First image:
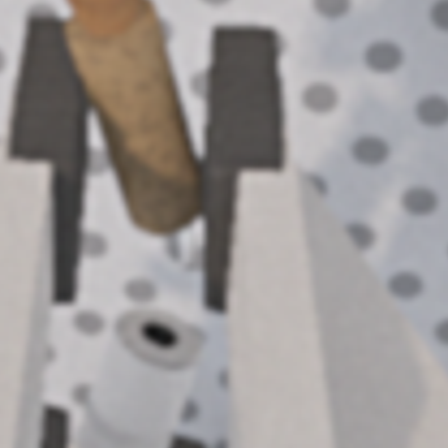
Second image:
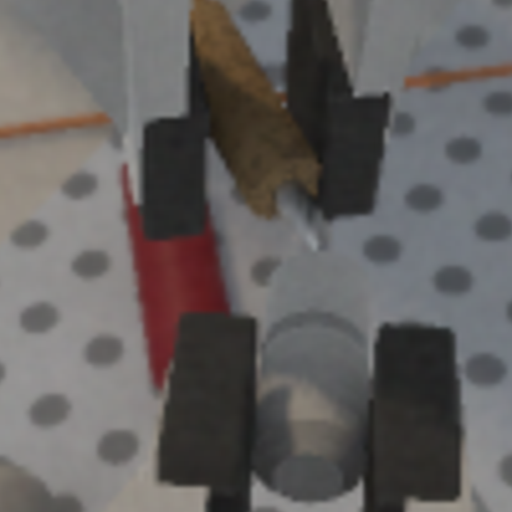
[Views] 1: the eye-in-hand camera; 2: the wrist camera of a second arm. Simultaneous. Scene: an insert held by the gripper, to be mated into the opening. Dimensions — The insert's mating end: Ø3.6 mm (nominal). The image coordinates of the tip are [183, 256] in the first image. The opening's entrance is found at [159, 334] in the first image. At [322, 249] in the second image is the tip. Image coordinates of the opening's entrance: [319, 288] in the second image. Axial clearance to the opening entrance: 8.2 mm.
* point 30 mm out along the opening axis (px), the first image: [251, 77]
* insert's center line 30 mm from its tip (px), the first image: [115, 32]
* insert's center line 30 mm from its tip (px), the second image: [197, 38]
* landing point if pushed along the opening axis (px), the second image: [319, 304]
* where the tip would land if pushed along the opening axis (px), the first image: [159, 323]

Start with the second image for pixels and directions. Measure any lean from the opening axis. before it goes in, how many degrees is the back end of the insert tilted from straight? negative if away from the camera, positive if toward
+17°

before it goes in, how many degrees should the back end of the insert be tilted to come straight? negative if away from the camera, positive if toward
-17°

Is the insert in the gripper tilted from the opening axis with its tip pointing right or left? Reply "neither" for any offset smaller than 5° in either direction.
right

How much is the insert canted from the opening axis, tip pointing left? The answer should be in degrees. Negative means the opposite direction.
-29
